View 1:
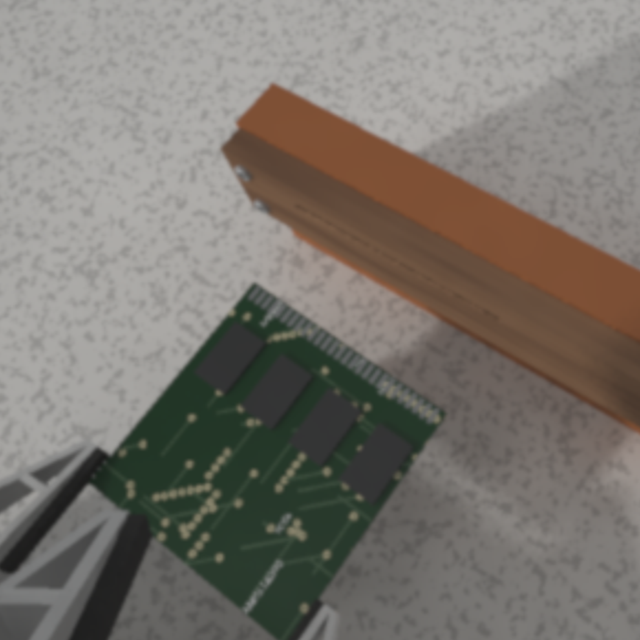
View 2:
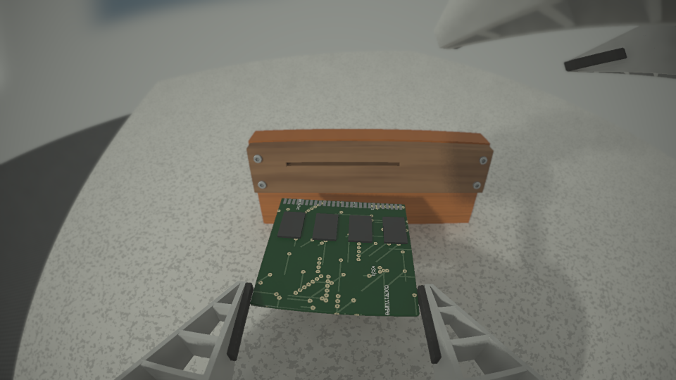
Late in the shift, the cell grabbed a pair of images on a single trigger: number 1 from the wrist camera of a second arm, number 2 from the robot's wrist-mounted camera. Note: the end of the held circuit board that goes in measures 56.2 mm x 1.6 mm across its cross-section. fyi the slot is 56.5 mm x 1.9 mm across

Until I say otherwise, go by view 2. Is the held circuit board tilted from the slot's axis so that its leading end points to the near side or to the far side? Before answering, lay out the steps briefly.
Leading end at [342, 202]
50 mm back along its center line: [334, 299]
If it were straight, that would be at [341, 293]
The difference has a component of 6.9 px to the far side
At about 1.74 px/mm, that's 6.9 / 1.74 = 4.0 mm
Its tail end leans asin(4.0 / 50) = 5° that way, so its leading end points to the near side
=> near side
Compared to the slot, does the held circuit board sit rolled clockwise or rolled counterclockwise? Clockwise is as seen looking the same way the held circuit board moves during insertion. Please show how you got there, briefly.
Across its leading end, its midline runs from [283, 199] to [402, 205]
Matched to the slot, that would run from [283, 200] to [403, 204]
So it's rolled about 2° clockwise
=> clockwise
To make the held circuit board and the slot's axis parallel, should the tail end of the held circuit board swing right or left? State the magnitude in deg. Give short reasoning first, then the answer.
Leading end at [342, 202]
50 mm back along its center line: [334, 299]
If it were straight, that would be at [341, 293]
The difference has a component of 6.6 px left
At about 3.05 px/mm, that's 6.6 / 3.05 = 2.2 mm
Its tail end leans asin(2.2 / 50) = 3° that way, so its leading end points right
=> right, 3°
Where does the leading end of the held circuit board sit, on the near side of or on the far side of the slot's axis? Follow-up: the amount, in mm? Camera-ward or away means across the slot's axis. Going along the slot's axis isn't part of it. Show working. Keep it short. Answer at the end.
View 2: leading end at [342, 202], slot at [343, 164]
View 1: leading end at [347, 345], slot at [392, 260]
Let g be the gap along the axis, d the offset away from view 2's camera, and s the offset to the right in view 2
s ≈ 0.2 mm
In view 2 it looks 17.2 mm out along the axis: 0.48 g + 0.88 d = 17.2
In view 1 it looks 21.6 mm out along the axis: 0.95 g + 0.28 d - 0.11 s = 21.6
Solving: g = 20.3 mm, d = 8.5 mm
=> far side, 8.5 mm
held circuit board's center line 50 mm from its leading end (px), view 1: [200, 538]
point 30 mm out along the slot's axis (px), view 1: [311, 367]
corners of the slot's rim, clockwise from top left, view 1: [296, 205], [496, 316], [496, 320], [298, 209]
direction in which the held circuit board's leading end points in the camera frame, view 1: [0.56, -0.77, 0.30]
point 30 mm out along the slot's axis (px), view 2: [342, 199]
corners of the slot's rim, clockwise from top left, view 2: [287, 162], [398, 162], [398, 166], [287, 166]
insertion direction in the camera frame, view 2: [0.02, -0.56, 0.83]
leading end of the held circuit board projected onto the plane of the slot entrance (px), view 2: [343, 179]
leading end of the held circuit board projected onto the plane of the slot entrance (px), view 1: [398, 277]
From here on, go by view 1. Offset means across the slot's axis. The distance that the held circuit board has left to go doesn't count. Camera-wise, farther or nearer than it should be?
Farther
